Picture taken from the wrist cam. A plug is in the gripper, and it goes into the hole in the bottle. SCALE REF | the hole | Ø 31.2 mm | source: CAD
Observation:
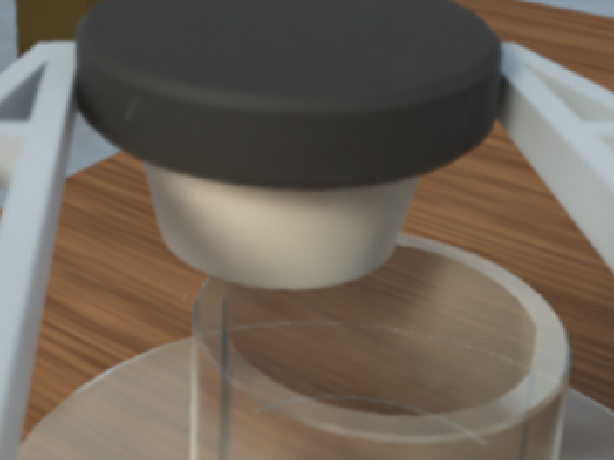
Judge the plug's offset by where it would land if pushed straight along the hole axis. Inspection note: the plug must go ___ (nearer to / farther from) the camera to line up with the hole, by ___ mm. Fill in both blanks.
Nearer to, 9.6 mm
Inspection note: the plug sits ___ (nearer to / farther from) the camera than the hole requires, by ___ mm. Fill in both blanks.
Farther from, 9.6 mm
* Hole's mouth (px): [376, 316]
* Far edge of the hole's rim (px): [374, 241]
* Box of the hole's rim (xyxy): [223, 240, 537, 415]
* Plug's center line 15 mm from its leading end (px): [282, 98]
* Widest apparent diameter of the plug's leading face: 237 px
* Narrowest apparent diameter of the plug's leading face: 113 px
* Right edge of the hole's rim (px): [537, 332]
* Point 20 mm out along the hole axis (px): [389, 135]
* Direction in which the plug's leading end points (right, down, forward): [0.00, 0.95, 0.32]
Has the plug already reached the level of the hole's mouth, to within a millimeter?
No
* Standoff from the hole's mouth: 4.2 mm
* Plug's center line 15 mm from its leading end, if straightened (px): [282, 98]
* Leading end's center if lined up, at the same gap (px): [379, 280]
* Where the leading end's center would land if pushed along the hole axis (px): [275, 259]
